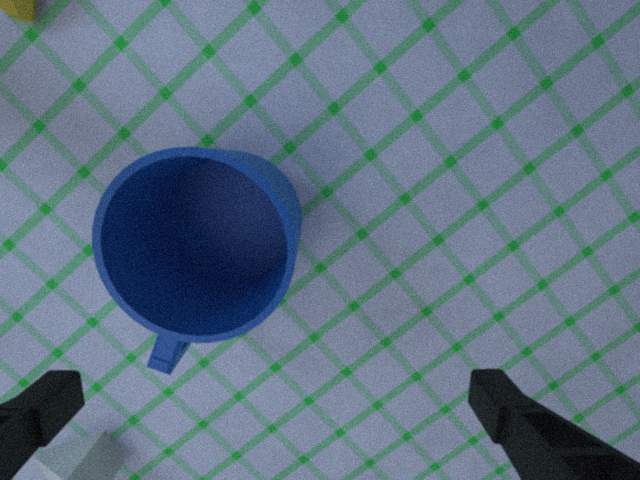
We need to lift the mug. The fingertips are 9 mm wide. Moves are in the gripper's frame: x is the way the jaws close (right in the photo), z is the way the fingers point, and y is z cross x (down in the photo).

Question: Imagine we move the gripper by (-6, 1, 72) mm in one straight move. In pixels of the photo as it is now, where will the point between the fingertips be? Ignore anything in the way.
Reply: (279, 296)

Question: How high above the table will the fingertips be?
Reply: 60 mm

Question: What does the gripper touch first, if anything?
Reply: The mug

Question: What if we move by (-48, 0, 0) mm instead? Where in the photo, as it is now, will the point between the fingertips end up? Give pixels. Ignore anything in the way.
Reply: (107, 387)

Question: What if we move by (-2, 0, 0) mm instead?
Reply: (271, 387)

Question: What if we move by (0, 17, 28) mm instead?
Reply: (286, 381)

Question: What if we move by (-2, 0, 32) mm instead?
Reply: (280, 333)

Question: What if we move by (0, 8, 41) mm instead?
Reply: (288, 342)

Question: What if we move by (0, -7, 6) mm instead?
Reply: (279, 354)

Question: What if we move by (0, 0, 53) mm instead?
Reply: (289, 310)
